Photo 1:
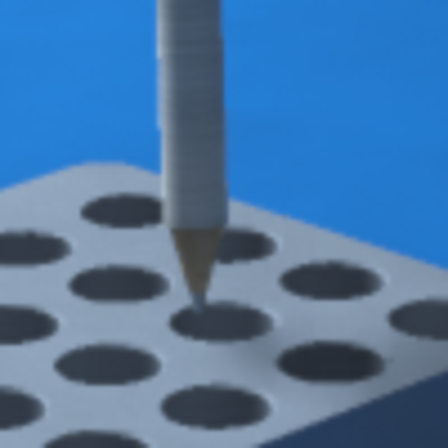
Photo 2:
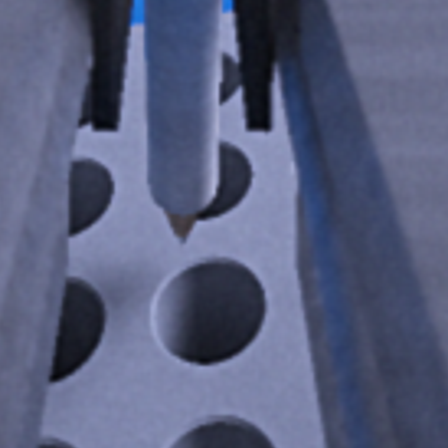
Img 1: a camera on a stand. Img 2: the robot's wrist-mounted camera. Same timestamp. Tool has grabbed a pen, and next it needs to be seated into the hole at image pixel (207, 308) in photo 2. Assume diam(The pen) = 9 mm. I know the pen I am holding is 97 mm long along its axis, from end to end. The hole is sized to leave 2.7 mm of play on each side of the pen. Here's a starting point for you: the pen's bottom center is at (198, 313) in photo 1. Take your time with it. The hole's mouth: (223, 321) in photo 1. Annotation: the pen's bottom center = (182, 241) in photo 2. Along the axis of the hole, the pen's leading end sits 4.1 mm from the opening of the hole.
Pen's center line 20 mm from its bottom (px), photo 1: (194, 174)
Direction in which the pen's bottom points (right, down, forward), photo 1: [0.06, 0.99, 0.11]
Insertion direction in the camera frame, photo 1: [0.12, 0.94, 0.31]
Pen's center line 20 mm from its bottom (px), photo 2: (182, 147)
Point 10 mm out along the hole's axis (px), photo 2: (196, 252)
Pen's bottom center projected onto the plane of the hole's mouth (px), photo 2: (186, 263)
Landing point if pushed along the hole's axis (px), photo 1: (199, 340)
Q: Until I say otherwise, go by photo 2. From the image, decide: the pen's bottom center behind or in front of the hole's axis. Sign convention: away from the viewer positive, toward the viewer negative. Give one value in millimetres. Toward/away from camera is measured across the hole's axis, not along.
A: 7.5
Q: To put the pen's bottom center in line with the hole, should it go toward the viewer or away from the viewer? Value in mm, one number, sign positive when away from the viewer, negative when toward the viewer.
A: -7.5
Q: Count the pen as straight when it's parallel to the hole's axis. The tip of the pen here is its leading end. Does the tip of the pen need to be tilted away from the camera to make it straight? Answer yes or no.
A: no
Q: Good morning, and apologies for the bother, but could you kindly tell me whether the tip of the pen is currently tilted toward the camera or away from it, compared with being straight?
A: Away
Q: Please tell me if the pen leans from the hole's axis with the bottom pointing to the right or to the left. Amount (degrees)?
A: Left, 7°
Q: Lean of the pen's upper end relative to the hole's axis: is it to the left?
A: No
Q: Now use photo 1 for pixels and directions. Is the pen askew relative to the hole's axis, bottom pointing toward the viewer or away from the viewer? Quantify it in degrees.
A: Toward, 13°
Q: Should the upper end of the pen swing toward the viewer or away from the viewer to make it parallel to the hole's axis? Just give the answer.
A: Toward
